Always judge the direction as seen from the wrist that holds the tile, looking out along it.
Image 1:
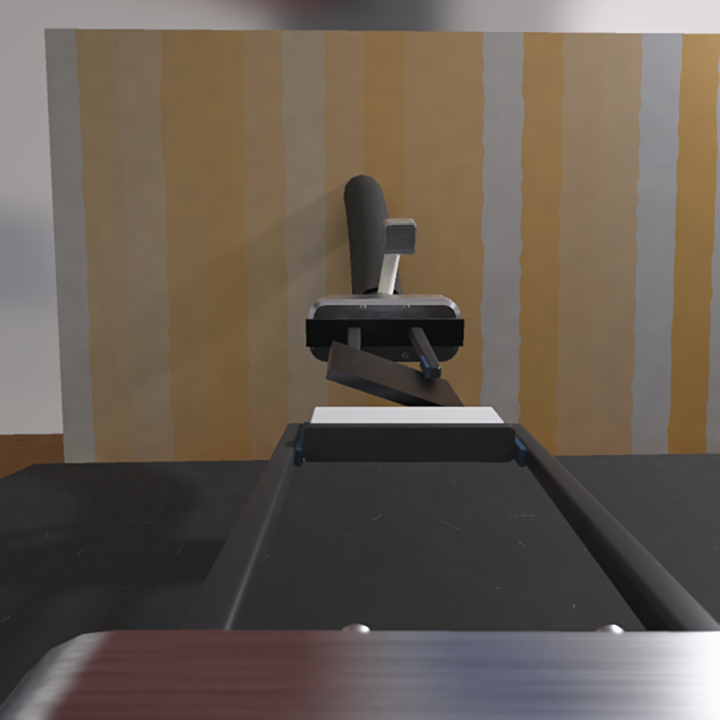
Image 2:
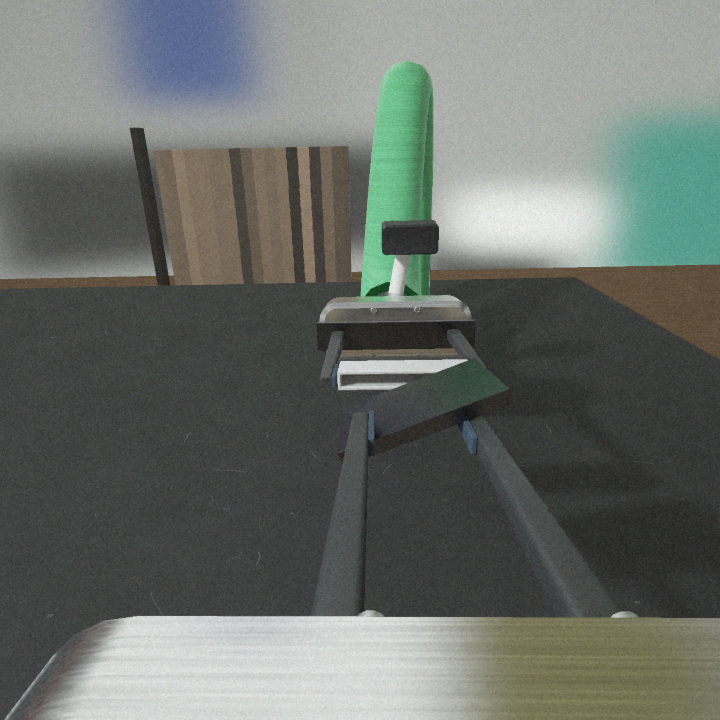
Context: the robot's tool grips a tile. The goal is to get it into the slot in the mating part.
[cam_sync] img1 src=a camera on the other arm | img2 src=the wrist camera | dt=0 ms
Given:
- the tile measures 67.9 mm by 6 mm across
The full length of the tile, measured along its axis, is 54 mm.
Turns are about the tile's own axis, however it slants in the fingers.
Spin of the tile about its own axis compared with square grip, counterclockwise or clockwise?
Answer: Counterclockwise
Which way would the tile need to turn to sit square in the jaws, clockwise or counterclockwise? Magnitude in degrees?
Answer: Clockwise, 20 degrees
